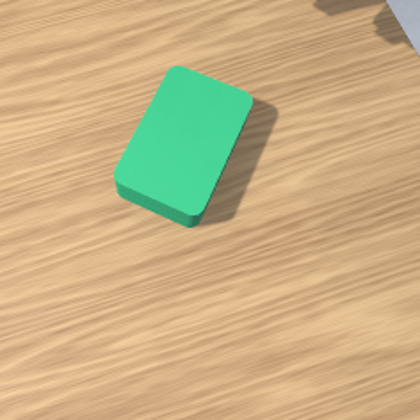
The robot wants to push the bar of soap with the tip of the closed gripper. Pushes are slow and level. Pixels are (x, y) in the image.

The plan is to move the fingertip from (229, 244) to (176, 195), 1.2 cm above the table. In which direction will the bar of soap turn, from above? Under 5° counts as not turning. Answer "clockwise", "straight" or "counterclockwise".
clockwise
